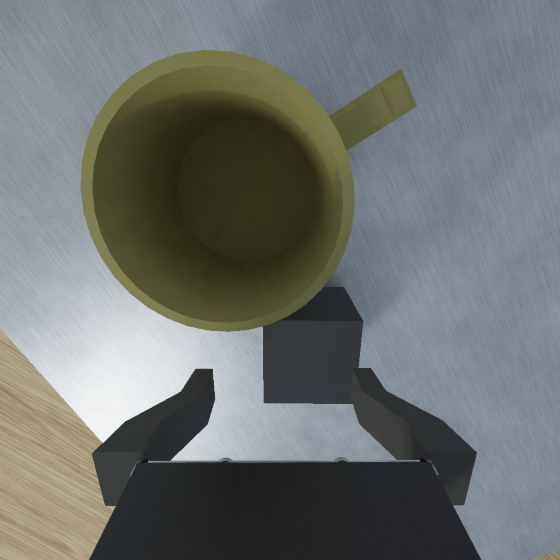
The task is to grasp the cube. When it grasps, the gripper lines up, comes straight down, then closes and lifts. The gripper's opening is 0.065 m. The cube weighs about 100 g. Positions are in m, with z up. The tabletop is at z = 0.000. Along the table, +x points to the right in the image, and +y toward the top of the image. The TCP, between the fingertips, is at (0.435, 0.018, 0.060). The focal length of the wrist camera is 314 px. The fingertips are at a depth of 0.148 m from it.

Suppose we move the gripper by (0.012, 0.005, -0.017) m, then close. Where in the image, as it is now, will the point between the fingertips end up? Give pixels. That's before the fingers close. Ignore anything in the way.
(306, 355)

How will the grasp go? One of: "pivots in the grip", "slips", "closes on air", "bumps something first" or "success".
success
